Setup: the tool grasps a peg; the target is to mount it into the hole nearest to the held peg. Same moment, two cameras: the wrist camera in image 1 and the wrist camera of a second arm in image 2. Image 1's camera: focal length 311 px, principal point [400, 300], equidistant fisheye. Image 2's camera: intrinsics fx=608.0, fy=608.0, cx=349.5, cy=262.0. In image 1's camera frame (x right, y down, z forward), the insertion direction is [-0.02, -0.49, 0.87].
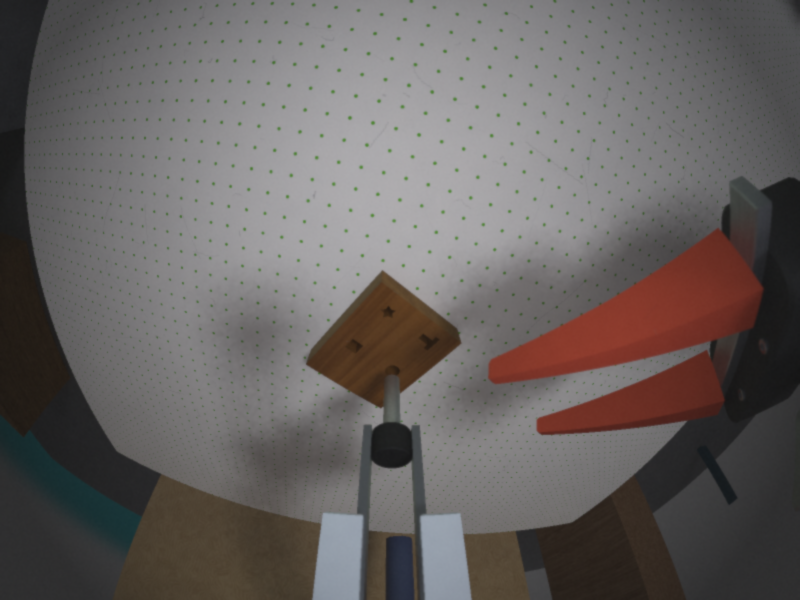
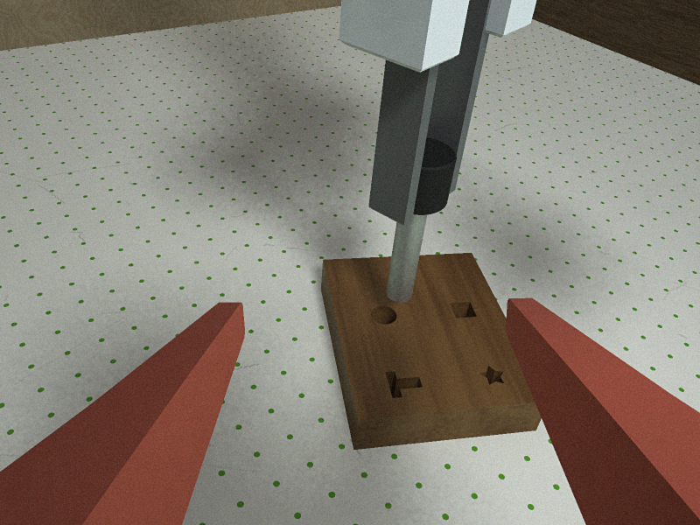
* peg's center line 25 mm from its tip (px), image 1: [391, 414]
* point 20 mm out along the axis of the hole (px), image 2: [391, 267]
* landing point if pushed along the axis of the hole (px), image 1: [392, 365]
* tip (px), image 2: [398, 296]
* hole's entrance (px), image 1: [392, 371]
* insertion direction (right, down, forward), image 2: [-0.08, 0.78, 0.62]
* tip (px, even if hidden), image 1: [391, 378]
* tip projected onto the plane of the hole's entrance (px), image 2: [394, 320]
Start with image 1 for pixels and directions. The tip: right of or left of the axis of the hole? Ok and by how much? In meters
0.0002 m left
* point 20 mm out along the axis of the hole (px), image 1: [392, 396]
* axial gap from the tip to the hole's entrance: 0.0106 m
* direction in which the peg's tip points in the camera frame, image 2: [-0.08, 0.78, 0.62]
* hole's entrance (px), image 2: [383, 314]
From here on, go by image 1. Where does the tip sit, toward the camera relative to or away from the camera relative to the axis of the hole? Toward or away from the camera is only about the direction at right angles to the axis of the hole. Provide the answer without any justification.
toward
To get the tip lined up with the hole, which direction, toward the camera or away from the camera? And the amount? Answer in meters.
0.0040 m away
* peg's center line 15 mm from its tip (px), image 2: [404, 258]
